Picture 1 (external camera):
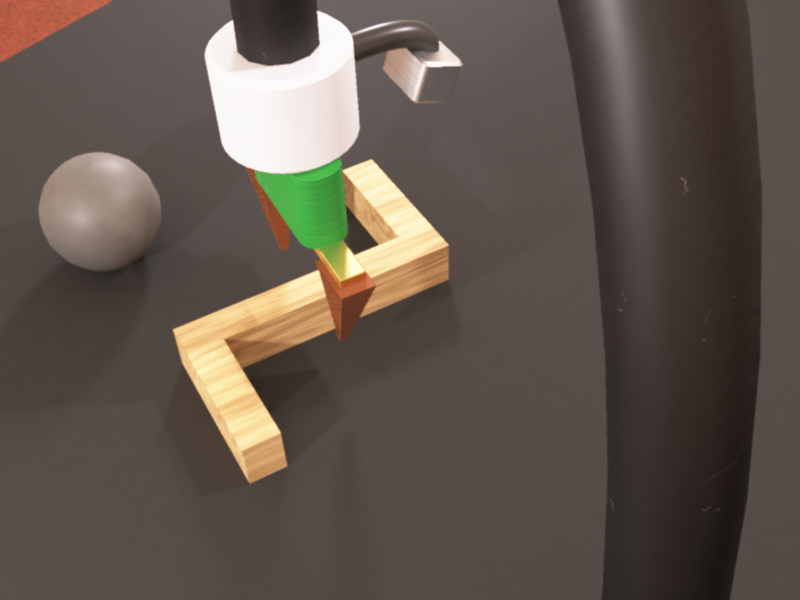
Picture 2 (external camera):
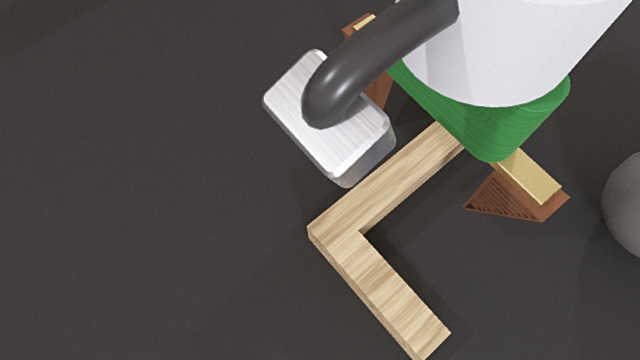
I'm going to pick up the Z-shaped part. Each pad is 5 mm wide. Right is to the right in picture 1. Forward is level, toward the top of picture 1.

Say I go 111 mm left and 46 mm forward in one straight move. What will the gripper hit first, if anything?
The Z-shaped part
